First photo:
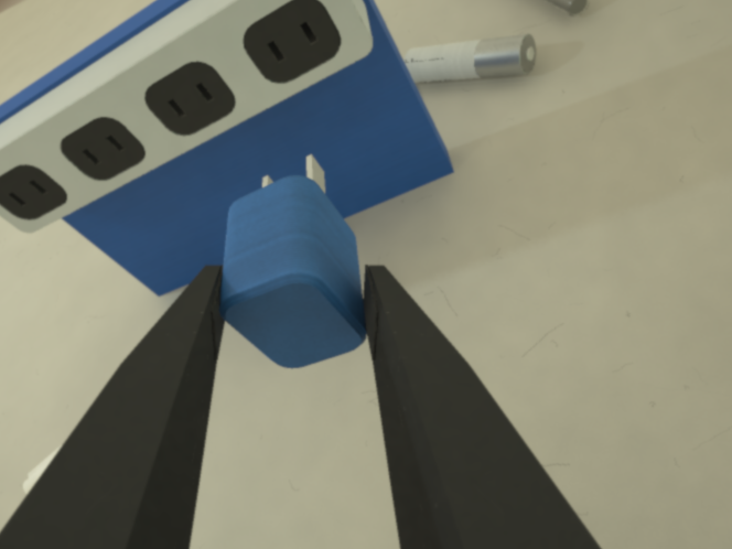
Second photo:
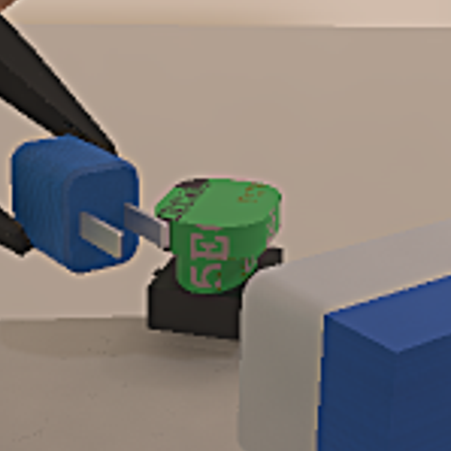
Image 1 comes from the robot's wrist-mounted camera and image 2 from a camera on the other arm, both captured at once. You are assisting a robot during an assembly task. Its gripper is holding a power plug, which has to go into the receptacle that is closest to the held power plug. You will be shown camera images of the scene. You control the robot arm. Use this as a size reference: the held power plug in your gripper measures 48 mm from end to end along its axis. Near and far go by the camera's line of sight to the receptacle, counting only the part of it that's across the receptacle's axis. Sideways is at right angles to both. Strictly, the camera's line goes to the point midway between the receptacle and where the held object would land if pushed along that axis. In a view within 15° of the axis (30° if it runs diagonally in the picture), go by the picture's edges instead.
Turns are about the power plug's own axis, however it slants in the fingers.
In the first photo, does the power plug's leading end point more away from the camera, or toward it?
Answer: Away
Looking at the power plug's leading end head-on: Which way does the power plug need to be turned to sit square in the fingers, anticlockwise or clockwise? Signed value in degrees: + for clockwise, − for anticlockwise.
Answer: -31
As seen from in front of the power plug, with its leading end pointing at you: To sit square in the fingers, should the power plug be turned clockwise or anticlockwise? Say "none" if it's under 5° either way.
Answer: Anticlockwise
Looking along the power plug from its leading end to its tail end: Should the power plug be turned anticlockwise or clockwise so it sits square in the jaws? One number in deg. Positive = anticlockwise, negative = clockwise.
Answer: 31
